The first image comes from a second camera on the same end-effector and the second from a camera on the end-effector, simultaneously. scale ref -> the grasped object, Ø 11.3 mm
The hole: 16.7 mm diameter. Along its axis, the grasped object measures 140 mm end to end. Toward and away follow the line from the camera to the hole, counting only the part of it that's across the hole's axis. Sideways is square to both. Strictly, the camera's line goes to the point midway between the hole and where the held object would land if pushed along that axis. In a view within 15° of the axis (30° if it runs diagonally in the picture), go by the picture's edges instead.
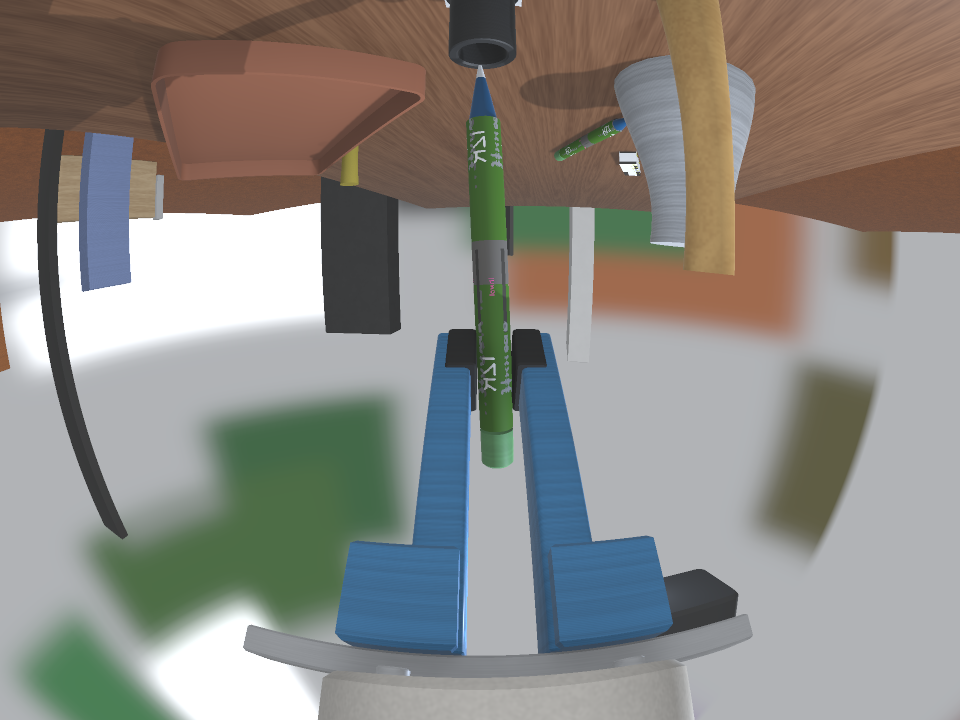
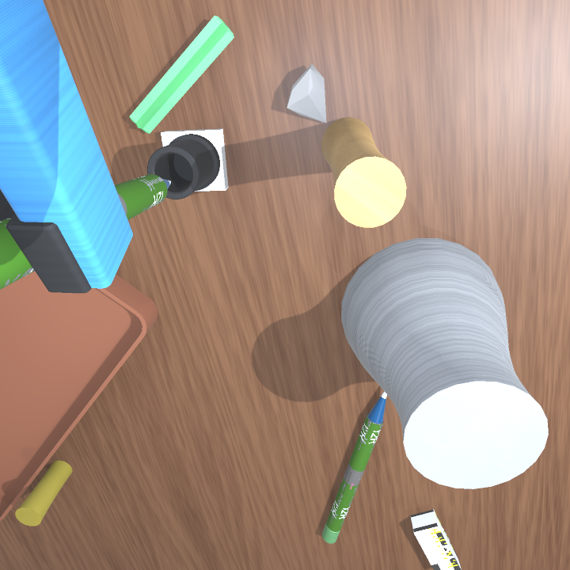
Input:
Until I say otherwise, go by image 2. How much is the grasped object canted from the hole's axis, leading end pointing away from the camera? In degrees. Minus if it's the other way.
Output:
+4
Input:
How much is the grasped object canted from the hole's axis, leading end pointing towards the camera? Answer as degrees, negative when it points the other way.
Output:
-4
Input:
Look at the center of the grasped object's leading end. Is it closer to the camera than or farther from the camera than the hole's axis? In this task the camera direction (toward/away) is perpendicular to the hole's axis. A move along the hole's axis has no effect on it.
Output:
farther
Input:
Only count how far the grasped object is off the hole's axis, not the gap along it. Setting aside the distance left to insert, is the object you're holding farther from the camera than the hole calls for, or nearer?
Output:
Farther
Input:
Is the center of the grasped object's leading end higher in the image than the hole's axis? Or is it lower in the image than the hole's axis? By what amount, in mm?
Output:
lower, 2.4 mm
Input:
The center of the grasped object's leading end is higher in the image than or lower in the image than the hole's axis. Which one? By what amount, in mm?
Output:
lower, 2.4 mm
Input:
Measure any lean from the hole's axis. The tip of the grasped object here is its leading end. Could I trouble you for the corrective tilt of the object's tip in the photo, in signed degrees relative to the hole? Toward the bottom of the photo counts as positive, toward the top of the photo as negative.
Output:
-2°
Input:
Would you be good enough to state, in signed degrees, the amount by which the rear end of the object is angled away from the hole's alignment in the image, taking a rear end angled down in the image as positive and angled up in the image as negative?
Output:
-2°
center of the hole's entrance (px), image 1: (482, 55)
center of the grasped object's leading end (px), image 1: (480, 65)
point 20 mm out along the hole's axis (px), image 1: (482, 105)
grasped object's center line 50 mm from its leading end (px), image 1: (487, 197)
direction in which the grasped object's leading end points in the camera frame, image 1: [-0.04, -0.98, -0.19]
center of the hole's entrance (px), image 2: (172, 173)
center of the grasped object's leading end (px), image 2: (169, 182)
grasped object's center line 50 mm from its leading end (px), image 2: (126, 200)
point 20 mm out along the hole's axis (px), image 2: (156, 182)
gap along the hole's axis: 2.6 mm
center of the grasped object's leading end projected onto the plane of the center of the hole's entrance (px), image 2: (171, 180)
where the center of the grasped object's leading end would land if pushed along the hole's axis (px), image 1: (480, 59)
